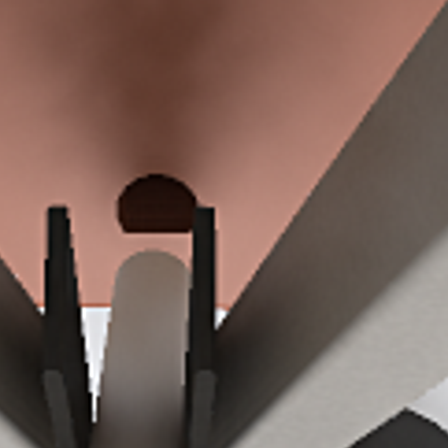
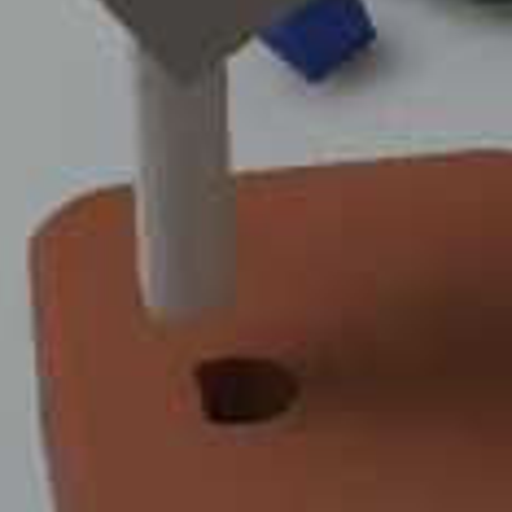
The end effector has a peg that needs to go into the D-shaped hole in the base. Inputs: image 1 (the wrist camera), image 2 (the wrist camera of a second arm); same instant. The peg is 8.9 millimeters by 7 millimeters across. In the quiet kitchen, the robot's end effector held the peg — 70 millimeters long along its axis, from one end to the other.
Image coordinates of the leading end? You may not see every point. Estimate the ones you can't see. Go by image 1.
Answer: (153, 283)
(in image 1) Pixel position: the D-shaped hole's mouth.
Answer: (157, 211)
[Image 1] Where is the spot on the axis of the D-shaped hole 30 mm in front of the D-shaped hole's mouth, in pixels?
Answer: (150, 341)
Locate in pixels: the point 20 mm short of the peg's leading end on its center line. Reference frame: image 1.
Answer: (143, 377)
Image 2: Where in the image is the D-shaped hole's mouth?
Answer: (237, 390)
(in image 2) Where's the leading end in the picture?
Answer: (176, 289)
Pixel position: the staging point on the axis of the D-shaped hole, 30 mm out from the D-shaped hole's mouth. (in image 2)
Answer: (228, 51)
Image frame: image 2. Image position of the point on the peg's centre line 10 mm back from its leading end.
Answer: (171, 174)
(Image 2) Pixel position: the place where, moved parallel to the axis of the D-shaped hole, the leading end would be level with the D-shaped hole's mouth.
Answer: (180, 394)
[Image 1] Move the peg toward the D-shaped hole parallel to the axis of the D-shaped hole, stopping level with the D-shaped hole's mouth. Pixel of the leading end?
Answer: (155, 244)
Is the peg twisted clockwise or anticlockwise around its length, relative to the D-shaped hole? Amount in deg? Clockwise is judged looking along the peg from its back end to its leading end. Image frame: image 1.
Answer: 0°
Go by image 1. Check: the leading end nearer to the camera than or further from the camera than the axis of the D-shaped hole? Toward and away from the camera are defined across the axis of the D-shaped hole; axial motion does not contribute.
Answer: further
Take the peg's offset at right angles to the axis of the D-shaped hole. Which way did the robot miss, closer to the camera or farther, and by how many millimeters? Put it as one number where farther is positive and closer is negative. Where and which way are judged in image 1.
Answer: +4.6 mm
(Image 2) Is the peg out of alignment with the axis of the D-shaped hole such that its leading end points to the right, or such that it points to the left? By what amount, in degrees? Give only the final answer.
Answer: 0°
